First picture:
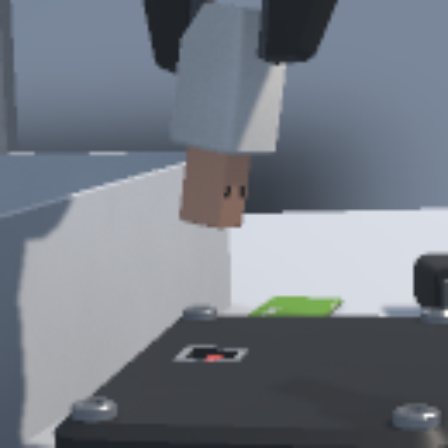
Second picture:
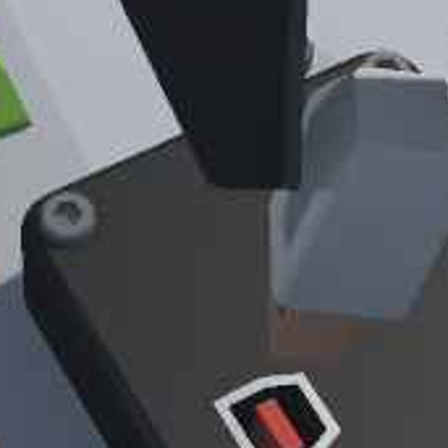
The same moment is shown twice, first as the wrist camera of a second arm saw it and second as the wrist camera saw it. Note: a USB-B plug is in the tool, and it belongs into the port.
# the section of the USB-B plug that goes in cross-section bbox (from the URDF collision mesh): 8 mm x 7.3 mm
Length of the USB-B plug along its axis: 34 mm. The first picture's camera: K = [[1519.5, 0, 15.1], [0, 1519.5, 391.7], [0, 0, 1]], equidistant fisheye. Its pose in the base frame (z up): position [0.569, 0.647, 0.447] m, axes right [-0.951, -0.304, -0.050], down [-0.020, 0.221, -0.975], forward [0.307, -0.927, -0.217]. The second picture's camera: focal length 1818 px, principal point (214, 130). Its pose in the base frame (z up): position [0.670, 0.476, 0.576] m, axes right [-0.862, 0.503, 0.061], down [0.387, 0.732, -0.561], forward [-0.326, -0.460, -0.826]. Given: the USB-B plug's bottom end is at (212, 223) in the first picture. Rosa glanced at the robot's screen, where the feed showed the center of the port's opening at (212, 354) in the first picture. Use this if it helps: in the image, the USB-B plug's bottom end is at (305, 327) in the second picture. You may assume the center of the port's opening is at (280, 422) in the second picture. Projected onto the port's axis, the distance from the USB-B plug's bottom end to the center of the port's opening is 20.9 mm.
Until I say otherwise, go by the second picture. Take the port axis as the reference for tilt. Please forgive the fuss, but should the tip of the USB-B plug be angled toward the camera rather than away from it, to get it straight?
No

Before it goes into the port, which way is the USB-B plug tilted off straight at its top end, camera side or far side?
Far side

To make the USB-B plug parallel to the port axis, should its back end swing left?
Yes

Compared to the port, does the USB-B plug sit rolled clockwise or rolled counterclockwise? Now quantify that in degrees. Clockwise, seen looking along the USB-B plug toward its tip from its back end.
Clockwise, 30°

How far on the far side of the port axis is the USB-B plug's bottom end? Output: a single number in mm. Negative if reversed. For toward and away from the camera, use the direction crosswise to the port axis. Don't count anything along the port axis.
0.5
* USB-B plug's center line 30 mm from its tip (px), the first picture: (235, 33)
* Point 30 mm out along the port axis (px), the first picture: (206, 166)
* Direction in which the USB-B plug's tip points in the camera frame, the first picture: [-0.10, 0.96, 0.27]
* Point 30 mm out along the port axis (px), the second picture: (310, 284)
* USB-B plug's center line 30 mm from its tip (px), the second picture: (390, 140)
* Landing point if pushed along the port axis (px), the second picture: (285, 419)
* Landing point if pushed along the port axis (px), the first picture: (216, 354)
